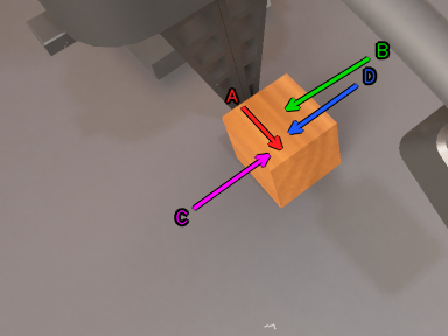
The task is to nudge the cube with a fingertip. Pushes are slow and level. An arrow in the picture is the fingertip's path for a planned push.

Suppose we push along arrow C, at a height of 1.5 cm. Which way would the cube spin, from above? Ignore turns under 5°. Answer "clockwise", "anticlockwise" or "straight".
straight
